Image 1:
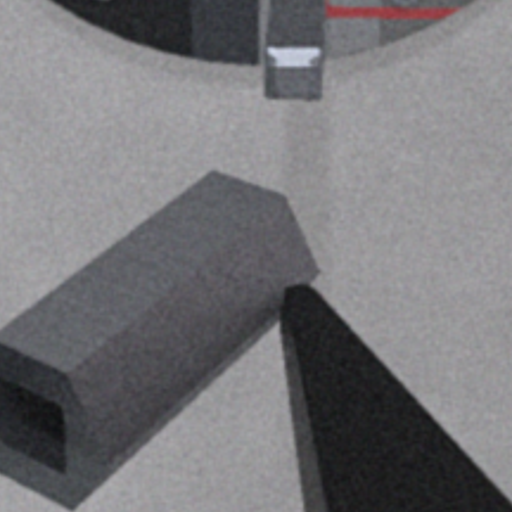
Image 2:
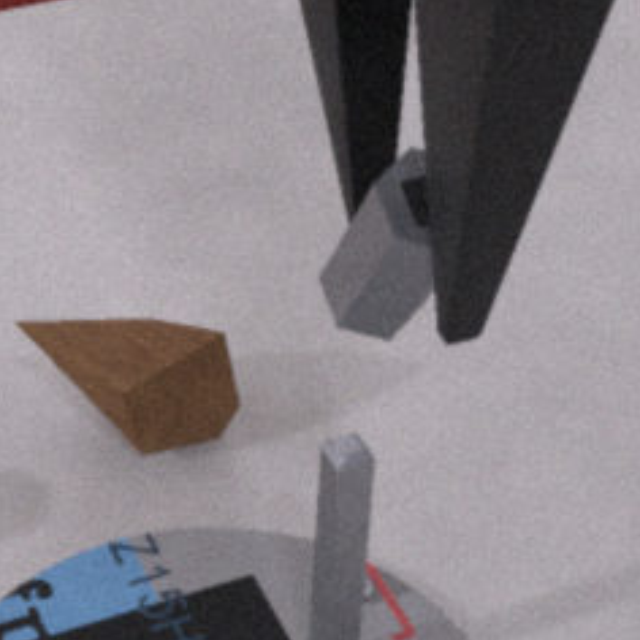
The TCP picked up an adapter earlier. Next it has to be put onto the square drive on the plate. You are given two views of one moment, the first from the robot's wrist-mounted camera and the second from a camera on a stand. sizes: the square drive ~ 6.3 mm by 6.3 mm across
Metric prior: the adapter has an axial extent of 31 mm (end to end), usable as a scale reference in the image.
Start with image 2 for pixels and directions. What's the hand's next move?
Tilt the adapter's rear end 13 degrees left and 26 degrees away from the camera, pivoting on its leading end. Shift the adapter 1.4 mm left and 2.4 mm away from the camera. Then guide it straight on.
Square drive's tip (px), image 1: [292, 80]
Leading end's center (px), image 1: [249, 243]
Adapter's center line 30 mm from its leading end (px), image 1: [41, 417]
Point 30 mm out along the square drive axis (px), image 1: [280, 232]
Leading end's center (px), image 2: [370, 292]
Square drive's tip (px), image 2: [348, 445]
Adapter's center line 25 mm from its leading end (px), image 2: [418, 219]
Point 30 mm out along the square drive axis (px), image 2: [360, 291]
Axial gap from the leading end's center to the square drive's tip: 31.9 mm
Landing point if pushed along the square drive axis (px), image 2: [357, 457]
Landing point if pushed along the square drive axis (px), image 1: [266, 80]
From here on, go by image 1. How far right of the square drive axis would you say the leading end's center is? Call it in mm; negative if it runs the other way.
-2.8
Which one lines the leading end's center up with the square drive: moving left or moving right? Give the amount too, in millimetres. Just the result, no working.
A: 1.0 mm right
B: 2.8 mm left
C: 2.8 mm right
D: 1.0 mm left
C
